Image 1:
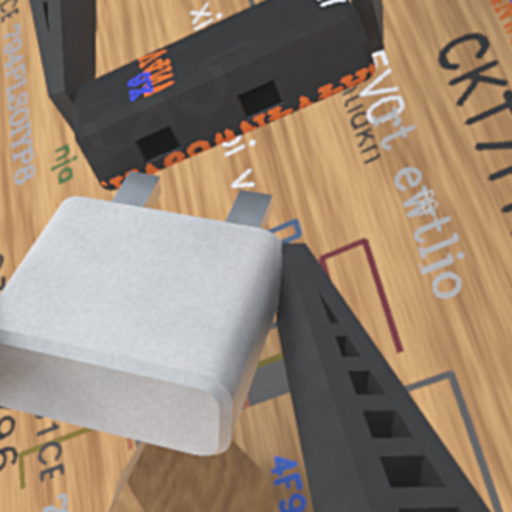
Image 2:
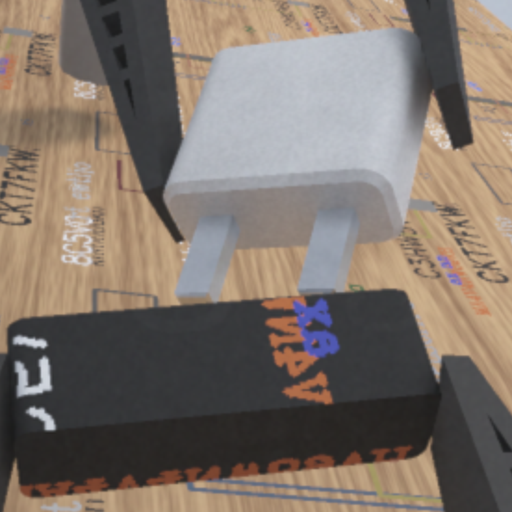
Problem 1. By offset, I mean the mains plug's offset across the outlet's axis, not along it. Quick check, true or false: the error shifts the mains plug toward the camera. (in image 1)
False

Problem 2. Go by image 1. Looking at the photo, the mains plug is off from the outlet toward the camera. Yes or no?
No

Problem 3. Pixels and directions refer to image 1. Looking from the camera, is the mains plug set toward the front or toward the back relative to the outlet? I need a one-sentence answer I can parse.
It is set toward the back.

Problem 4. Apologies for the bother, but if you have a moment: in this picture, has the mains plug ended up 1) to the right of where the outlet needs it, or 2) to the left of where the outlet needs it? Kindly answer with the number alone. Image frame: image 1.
2

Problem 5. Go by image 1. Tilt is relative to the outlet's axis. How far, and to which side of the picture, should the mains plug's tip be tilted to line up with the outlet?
23° to the left

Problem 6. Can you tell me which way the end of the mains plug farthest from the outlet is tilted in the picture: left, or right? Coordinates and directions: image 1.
Left

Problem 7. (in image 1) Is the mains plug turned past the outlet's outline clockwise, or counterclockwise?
clockwise

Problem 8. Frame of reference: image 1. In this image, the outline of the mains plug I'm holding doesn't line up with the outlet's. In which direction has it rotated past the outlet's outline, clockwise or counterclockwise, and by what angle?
Clockwise, 23°.
